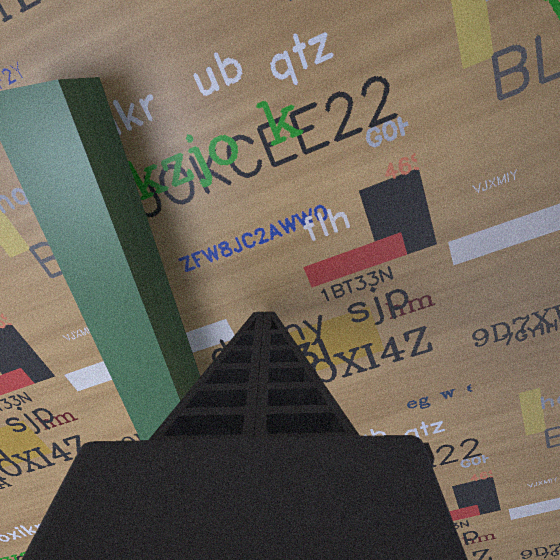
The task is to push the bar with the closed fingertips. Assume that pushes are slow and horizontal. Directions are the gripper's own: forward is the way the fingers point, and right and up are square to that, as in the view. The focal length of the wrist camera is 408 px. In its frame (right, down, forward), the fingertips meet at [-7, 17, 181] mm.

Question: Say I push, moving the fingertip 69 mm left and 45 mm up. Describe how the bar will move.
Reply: It slides, and turns counterclockwise by about 20° (seen from above).

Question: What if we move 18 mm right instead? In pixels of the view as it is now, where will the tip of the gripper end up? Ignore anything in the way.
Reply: [305, 316]

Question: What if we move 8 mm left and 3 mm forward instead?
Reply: [246, 314]
